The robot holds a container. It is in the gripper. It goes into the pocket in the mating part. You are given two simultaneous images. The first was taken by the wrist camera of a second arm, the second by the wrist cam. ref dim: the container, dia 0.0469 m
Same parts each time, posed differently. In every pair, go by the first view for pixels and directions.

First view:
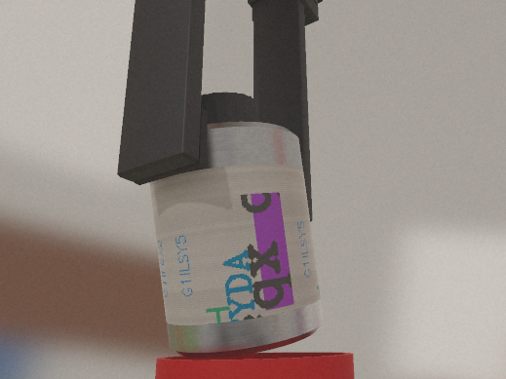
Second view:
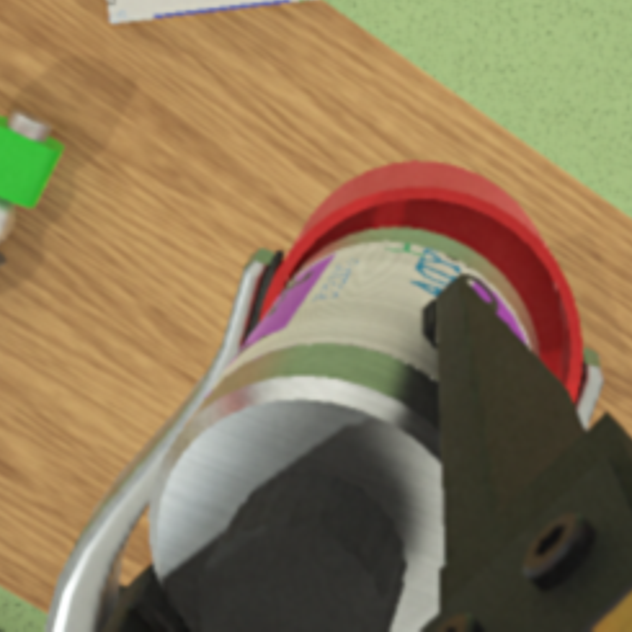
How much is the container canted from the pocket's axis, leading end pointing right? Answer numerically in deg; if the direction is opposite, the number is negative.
8
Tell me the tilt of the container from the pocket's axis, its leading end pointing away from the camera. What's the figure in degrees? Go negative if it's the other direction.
13
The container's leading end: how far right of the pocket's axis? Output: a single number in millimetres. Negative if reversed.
-2.5

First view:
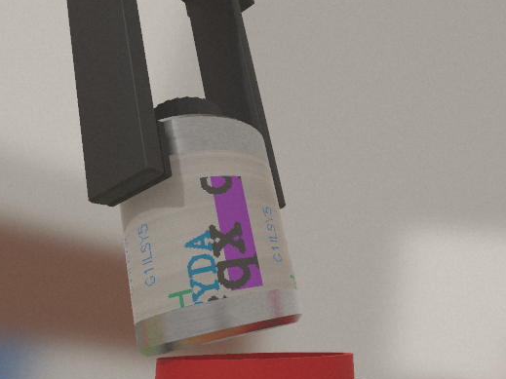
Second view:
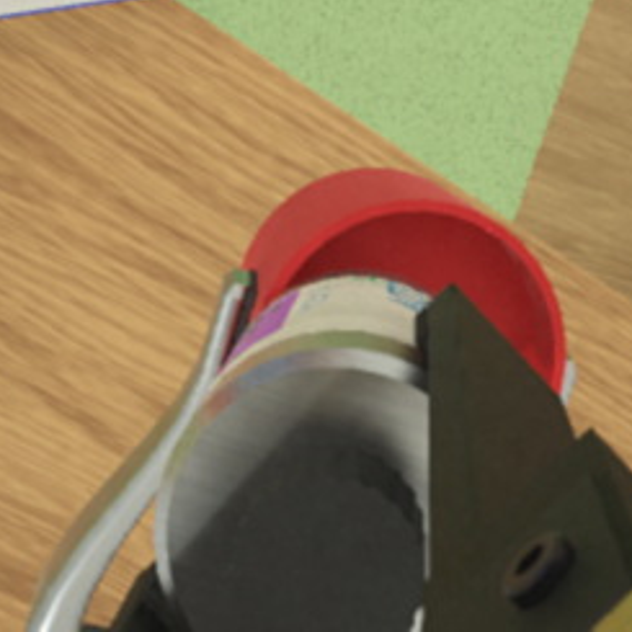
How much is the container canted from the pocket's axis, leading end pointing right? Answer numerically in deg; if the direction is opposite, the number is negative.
12
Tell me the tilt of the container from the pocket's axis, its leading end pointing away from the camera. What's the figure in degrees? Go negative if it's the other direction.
0
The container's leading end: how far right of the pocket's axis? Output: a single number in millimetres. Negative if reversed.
-9.4

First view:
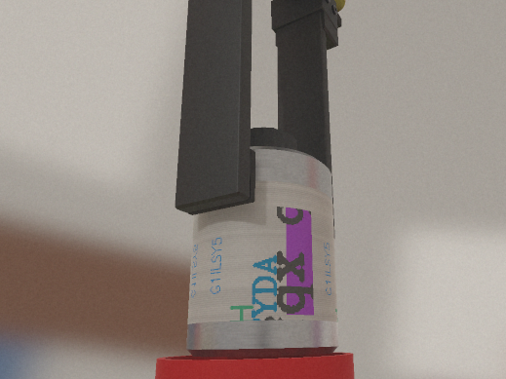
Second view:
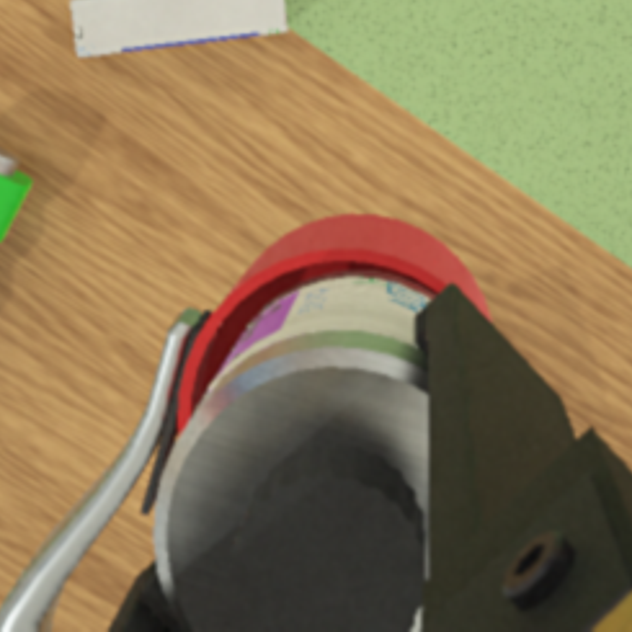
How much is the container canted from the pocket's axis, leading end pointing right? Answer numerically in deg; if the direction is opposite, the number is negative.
0
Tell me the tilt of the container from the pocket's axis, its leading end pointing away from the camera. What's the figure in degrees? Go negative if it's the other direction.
0
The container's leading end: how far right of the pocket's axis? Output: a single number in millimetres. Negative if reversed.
2.0
